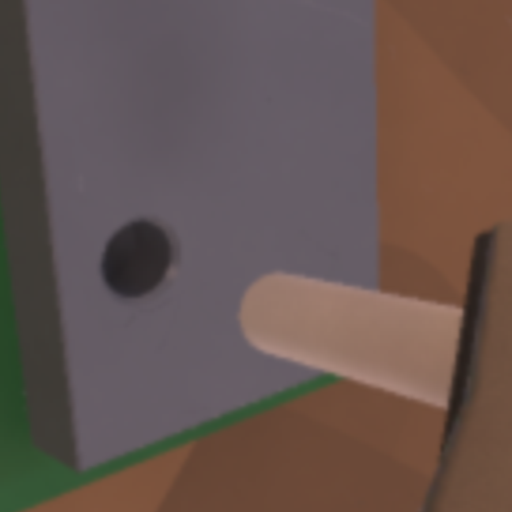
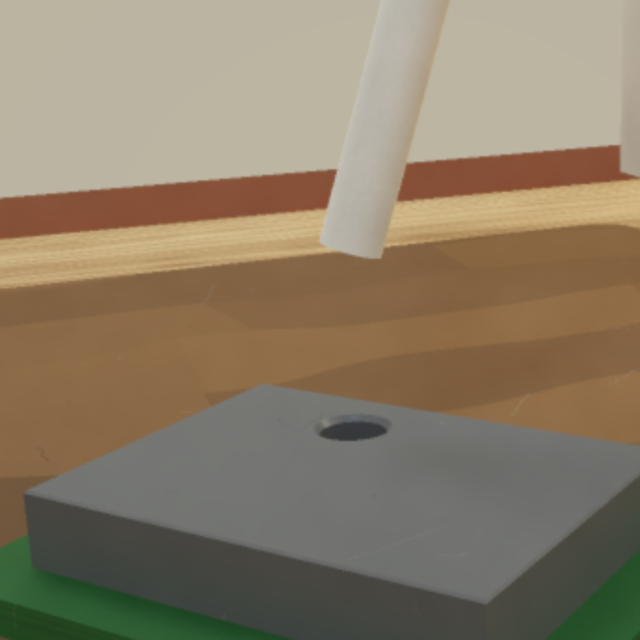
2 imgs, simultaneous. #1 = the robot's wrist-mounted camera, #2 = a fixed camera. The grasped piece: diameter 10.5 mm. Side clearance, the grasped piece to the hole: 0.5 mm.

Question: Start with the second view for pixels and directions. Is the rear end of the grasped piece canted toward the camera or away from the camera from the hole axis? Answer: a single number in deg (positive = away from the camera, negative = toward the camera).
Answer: 3
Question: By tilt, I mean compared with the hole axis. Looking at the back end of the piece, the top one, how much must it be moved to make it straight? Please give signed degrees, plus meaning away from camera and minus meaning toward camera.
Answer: -3°
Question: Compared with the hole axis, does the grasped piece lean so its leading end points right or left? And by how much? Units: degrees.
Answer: left, 17°
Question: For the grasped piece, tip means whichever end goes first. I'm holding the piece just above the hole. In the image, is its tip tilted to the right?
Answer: No
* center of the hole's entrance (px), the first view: (141, 261)
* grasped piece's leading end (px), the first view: (277, 313)
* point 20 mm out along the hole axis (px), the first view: (228, 297)
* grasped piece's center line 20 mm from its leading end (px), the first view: (352, 332)
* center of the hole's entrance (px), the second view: (352, 427)
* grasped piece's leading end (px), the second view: (350, 249)
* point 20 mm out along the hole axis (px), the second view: (347, 312)
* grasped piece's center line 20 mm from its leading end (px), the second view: (381, 129)
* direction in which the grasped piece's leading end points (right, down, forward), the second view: [-0.26, 0.94, 0.20]
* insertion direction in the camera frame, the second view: [0.03, 0.96, 0.28]
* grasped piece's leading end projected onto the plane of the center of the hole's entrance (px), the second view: (358, 427)
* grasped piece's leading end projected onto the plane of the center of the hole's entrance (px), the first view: (138, 256)
